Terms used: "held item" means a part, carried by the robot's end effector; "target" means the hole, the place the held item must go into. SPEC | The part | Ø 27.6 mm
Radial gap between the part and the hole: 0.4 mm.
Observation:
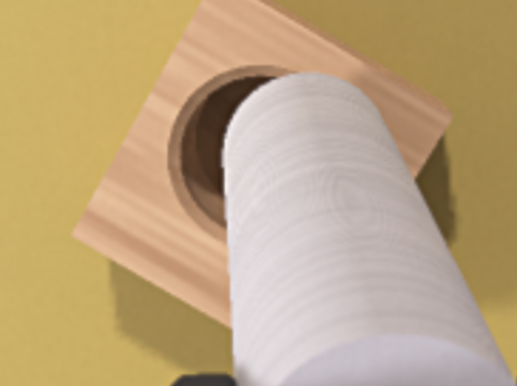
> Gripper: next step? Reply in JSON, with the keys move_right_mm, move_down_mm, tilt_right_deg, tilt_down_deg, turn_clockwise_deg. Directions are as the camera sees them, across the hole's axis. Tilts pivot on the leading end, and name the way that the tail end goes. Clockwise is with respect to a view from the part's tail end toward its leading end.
{"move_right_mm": -8.3, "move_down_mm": 2.1, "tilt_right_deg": -5, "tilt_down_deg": -8, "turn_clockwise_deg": 0}
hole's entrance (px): [259, 159]
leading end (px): [306, 154]
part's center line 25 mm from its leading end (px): [318, 200]
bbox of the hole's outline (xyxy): [179, 77, 341, 238]
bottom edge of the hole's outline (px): [259, 239]
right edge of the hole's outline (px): [341, 159]
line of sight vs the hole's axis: 8°

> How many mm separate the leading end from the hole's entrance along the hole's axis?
Can't tell exactly when looking along the axis: roughly 0 to 16 mm. A side view would settle it.
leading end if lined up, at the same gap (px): [256, 166]
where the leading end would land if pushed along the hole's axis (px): [307, 147]
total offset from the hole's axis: 9 mm
